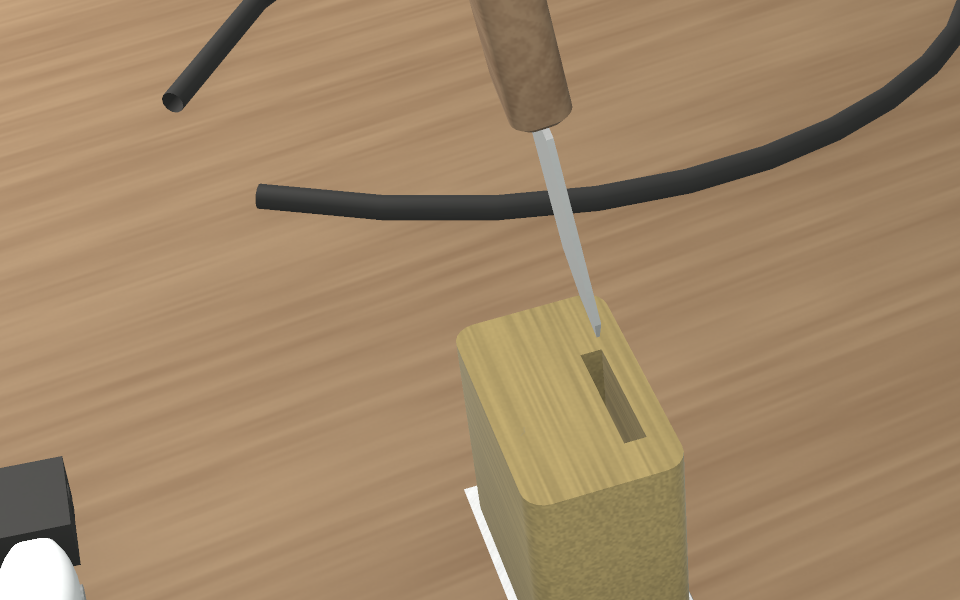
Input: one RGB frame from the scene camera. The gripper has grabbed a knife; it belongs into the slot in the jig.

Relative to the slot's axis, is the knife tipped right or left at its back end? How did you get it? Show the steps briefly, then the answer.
Leading end at (589, 316)
50 mm back along its center line: (534, 103)
If it were straight, that would be at (571, 91)
The difference has a component of 38.3 px left
At about 6.19 px/mm, that's 38.3 / 6.19 = 6.2 mm
Its back end leans asin(6.2 / 50) = 7° that way, so its leading end points right
Answer: left

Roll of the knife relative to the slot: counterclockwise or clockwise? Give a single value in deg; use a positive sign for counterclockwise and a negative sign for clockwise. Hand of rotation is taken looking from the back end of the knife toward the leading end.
-4

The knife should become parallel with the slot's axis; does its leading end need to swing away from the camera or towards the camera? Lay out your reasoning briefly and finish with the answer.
If it were straight, the knife would be seen about 47° from end-on
It's seen about 45° from end-on
Its back end leans 47 - 45 = 2° towards the camera, so its leading end points away from the camera
Answer: towards

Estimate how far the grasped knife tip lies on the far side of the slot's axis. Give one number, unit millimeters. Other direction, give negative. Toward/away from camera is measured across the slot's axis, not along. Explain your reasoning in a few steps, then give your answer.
Leading end at (589, 316), slot at (612, 395)
Gap along the axis ≈ 19.9 mm
Pushed straight in, it lands at (595, 393)
Its miss has a component of 2.4 px away from the camera
Scale that way ≈ 3.83 px/mm
Offset = 2.4 / 3.83 = 0.6 mm
Answer: 0.6

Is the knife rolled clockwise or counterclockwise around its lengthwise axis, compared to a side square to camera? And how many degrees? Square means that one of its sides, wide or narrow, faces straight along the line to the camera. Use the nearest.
counterclockwise, 5°

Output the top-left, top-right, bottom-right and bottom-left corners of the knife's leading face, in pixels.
(579, 296), (583, 295), (599, 336), (596, 337)

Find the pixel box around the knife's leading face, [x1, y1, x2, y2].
[579, 295, 599, 337]

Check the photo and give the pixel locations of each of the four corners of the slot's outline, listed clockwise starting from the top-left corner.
(580, 355), (601, 349), (646, 436), (624, 443)

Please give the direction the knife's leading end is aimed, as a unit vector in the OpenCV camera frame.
[0.22, 0.69, 0.69]

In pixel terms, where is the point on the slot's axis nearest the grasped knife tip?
(607, 317)
